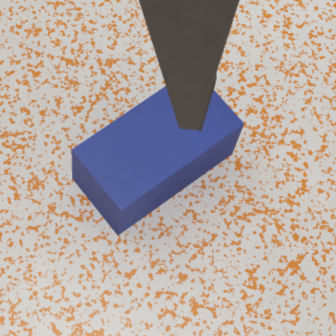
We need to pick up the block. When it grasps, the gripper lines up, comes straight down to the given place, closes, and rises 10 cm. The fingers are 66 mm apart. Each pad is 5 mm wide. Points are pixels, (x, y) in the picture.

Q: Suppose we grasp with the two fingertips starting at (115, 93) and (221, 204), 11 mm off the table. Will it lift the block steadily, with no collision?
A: Yes
